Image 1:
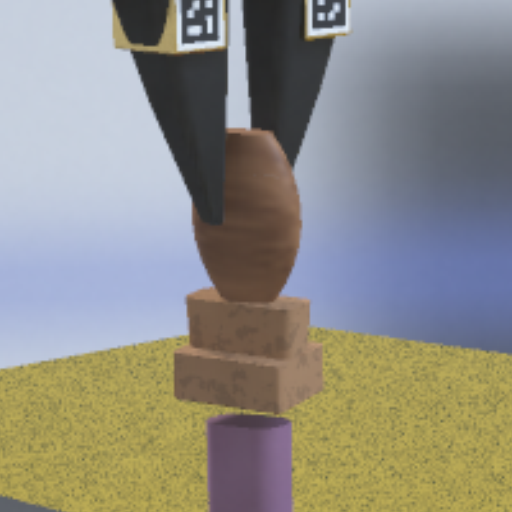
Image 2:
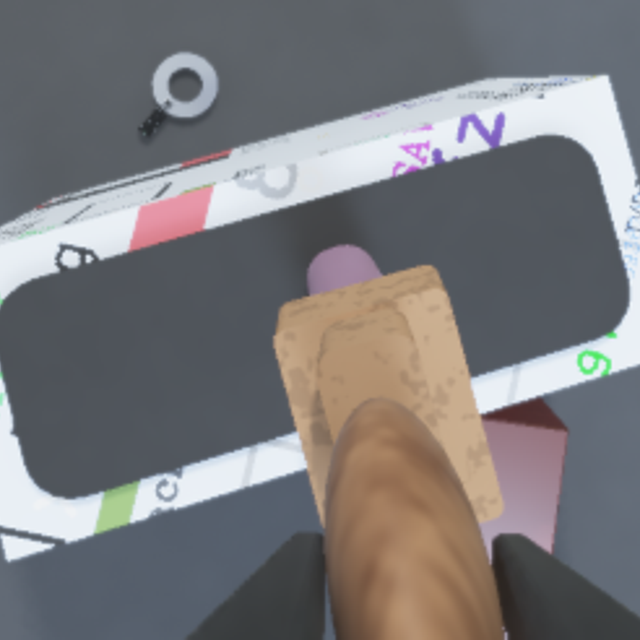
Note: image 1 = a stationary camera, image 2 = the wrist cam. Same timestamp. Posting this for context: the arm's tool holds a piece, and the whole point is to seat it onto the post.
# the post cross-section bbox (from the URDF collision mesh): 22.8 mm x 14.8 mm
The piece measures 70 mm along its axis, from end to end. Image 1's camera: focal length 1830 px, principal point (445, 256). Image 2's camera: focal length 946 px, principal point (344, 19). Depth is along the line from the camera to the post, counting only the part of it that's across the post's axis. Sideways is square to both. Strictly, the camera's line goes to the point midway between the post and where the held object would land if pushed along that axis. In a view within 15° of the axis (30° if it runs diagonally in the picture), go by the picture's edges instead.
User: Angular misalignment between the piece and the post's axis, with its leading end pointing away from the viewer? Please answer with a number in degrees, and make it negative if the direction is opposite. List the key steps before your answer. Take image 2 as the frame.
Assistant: If it were straight, the piece would be seen about 19° from end-on
It's seen about 22° from end-on
Its back end leans 22 - 19 = 3° away from the viewer, so its leading end points toward the viewer
=> -3

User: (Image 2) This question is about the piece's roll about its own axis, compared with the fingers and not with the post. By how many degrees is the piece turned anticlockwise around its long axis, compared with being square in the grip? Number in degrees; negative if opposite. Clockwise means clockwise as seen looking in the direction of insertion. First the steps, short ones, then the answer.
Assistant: Across its leading end, its midline runs from (304, 409) to (463, 366)
Square in the fingers, that would run from (301, 387) to (465, 388)
So it's rolled about 16° anticlockwise
=> +16

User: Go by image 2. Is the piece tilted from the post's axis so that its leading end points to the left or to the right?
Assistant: Right
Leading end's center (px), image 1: (249, 394)
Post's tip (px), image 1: (248, 420)
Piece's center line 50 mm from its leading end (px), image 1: (246, 208)
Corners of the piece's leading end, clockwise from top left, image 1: (172, 398), (220, 374), (325, 389), (280, 415)
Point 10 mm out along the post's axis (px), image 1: (248, 383)
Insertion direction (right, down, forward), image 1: [0.01, 0.99, 0.13]
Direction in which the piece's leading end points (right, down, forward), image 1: [-0.01, 0.97, 0.23]
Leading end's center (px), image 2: (383, 387)
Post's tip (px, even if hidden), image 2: (375, 372)
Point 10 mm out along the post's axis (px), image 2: (383, 393)
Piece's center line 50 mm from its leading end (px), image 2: (413, 591)
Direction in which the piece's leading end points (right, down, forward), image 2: [-0.02, 0.00, 1.00]
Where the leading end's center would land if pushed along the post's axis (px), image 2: (378, 373)
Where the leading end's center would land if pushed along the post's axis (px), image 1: (250, 420)
